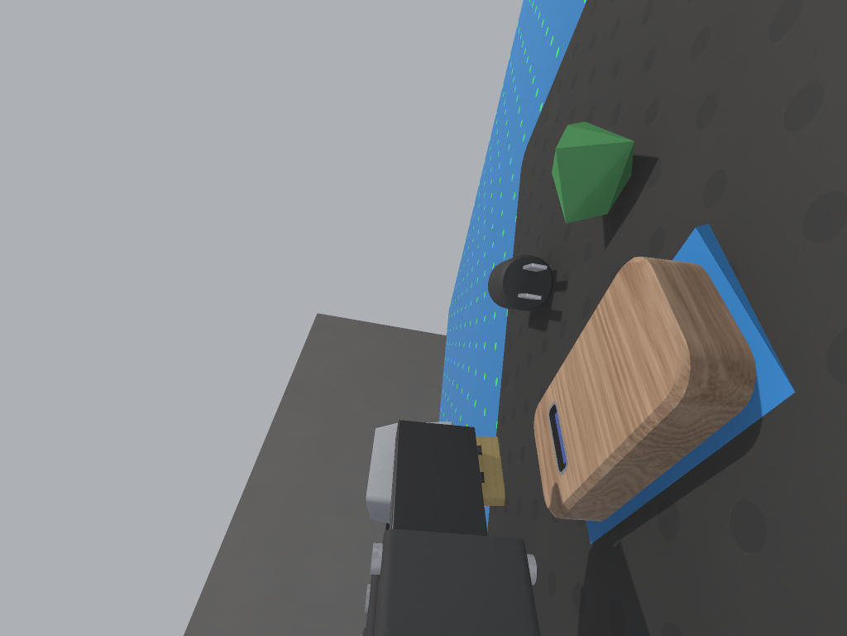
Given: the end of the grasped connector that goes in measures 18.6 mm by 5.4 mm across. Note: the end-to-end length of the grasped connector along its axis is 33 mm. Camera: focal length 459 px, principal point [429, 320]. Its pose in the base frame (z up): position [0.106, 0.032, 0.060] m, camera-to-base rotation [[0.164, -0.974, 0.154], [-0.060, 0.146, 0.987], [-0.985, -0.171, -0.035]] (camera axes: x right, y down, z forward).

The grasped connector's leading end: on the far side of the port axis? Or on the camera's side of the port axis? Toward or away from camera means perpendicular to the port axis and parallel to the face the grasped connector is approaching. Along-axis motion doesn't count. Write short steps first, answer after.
Tip at [501, 469], port at [557, 436]
Gap along the axis ≈ 16.6 mm
Pushed straight in, it lands at [562, 474]
Its miss has a component of 5.2 px towards the camera
Scale that way ≈ 1.45 px/mm
Offset = 5.2 / 1.45 = 3.6 mm
=> camera's side
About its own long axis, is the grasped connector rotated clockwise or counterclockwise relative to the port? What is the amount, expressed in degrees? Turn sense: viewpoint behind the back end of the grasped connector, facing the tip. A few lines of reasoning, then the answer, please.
Across its tip, its midline runs from [497, 440] to [505, 502]
Matched to the port, that would run from [497, 436] to [504, 505]
So it's rolled about 11° counterclockwise
=> counterclockwise, 11°
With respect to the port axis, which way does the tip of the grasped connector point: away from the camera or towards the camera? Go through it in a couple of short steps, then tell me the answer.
If it were straight, the grasped connector would be seen about 75° from end-on
It's seen about 84° from end-on
Its back end leans 84 - 75 = 9° away from the camera, so its tip points towards the camera
=> towards
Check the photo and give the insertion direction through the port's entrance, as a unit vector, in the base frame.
[0.07, 0.05, -1.00]
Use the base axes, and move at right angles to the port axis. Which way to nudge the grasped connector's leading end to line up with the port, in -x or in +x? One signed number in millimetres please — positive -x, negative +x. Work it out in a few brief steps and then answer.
Move down in the image ≈ -9.6 mm, along [-0.99, -0.11, -0.08]
Move away from the camera ≈ 3.6 mm, along [-0.12, 0.99, 0.04]
x: -9.6 × -0.99 + 3.6 × -0.12 = 9.1 mm
=> -9.1
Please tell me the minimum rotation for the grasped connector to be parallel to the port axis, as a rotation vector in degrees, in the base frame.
[9, 6, 1]
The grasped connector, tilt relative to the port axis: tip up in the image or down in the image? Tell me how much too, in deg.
up, 5°
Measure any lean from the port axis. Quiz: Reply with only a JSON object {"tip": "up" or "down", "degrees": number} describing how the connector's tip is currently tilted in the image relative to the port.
{"tip": "up", "degrees": 5}
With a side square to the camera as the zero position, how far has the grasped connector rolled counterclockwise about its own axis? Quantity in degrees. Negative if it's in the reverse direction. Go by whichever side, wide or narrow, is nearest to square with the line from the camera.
35
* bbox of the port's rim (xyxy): [548, 402, 567, 474]
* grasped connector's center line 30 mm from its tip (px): [386, 471]
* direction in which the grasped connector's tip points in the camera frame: [1.00, -0.03, -0.04]
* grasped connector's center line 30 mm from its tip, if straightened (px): [385, 460]
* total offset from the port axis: 10.2 mm
